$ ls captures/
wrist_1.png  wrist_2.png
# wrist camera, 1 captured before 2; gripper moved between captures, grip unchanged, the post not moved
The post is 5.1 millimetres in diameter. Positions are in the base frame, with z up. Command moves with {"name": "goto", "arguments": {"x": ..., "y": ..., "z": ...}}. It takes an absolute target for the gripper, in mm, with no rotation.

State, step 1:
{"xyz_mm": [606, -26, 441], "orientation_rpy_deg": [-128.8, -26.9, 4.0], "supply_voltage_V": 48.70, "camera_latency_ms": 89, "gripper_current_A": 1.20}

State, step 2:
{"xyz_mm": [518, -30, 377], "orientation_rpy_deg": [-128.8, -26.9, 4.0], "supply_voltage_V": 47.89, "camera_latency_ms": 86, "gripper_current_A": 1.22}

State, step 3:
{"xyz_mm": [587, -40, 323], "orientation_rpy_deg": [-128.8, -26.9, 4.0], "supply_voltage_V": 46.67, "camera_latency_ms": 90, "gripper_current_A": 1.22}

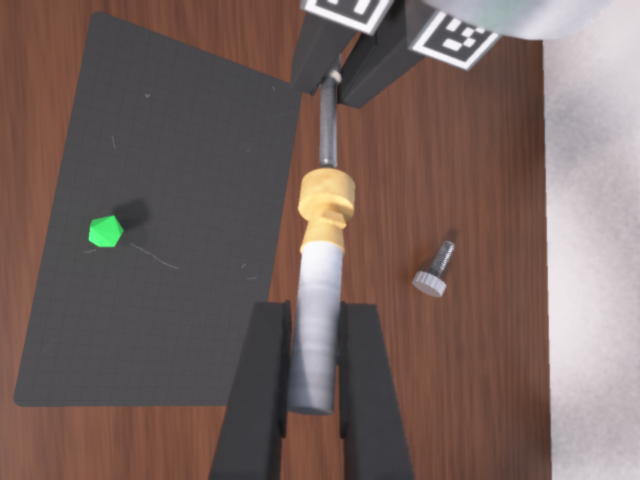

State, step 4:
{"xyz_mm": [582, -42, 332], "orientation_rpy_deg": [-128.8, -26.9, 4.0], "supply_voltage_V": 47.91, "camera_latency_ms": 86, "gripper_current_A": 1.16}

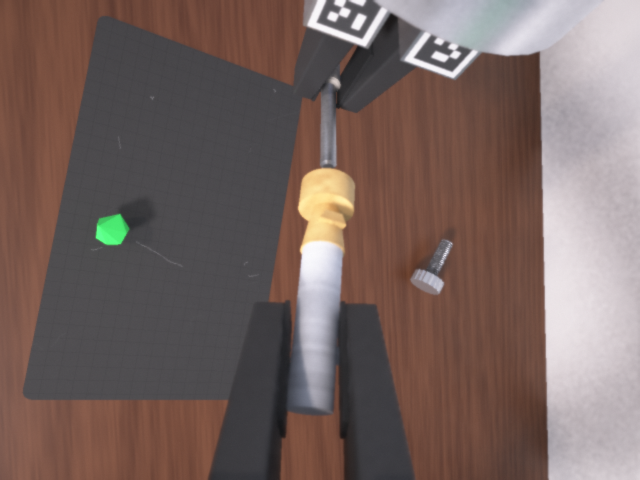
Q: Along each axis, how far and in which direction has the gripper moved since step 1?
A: [-24, -16, -109]
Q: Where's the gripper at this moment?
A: [582, -42, 332]
